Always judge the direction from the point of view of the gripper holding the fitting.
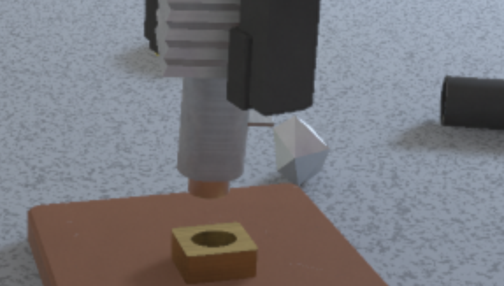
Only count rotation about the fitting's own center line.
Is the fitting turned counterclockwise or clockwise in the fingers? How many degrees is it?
Clockwise, 22°

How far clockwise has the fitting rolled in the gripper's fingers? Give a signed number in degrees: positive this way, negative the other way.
22
